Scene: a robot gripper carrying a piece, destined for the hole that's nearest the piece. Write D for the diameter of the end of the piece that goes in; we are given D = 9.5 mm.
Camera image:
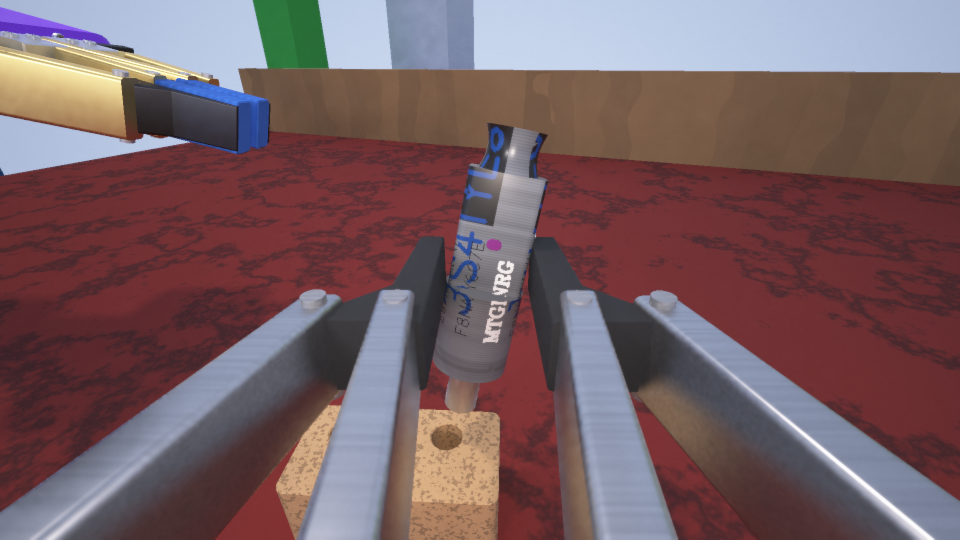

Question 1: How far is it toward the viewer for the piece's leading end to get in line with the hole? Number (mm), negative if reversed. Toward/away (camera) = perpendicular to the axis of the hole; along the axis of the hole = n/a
2.0
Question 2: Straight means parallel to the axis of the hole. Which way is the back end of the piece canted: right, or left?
It's canted right.
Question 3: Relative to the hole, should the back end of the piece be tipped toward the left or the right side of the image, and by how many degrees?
Toward the left side, 12 degrees
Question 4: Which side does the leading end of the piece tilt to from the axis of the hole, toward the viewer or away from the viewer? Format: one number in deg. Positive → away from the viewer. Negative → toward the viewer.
-9
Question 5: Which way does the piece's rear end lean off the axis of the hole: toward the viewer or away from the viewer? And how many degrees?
9 degrees away
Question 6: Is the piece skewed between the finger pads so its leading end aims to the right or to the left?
left
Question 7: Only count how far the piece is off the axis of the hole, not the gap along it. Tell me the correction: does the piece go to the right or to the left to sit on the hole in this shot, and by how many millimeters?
To the left, 4.5 millimeters
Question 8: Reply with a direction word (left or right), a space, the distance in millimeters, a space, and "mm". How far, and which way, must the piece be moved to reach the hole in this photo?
left 4.5 mm
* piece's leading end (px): (459, 403)
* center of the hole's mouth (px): (447, 435)
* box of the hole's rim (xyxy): [431, 423, 462, 449]
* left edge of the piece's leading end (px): (445, 402)
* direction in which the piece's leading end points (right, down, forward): [-0.19, 0.93, 0.30]
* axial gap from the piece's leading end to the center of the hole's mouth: 11.2 mm
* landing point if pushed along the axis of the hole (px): (460, 429)
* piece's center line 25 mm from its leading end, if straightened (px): (457, 337)
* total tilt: 15 degrees
